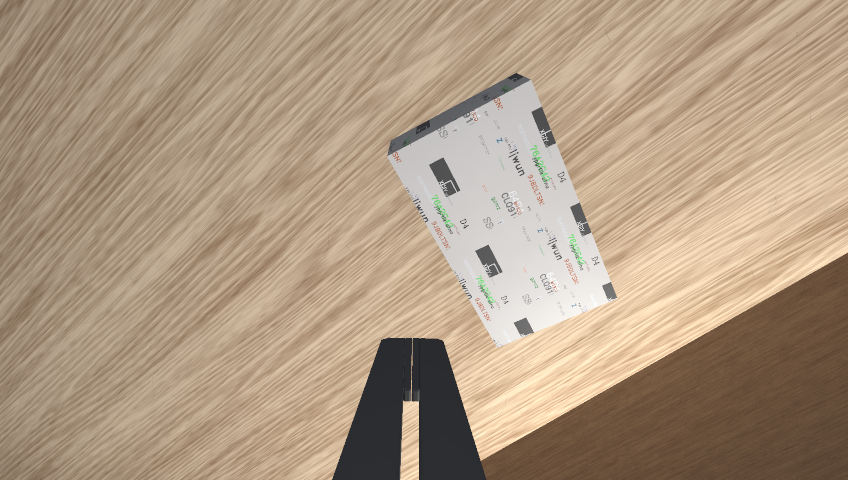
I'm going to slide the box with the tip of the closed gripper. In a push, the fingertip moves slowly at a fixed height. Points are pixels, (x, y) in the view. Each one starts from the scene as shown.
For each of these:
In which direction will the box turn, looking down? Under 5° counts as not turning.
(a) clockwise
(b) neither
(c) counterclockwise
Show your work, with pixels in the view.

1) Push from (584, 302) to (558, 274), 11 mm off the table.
Center of mass: (505, 220)
The line of the push goes through the center of mass.
That leaves almost no lever to turn it.
Answer: b

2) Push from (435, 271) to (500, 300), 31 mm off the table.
Center of mass: (505, 220)
Looking along the push, its line passes 55 mm right of the center of mass.
Pushing on the right turns it counterclockwise.
Answer: c

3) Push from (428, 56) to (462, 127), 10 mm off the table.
Center of mass: (505, 220)
Looking along the push, its line passes 1 mm left of the center of mass.
That leaves almost no lever to turn it.
Answer: b

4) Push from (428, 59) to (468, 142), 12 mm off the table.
Center of mass: (505, 220)
The line of the push goes through the center of mass.
That leaves almost no lever to turn it.
Answer: b

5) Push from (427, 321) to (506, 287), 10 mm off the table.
Center of mass: (505, 220)
Looking along the push, its line passes 59 mm right of the center of mass.
Pushing on the right turns it counterclockwise.
Answer: c
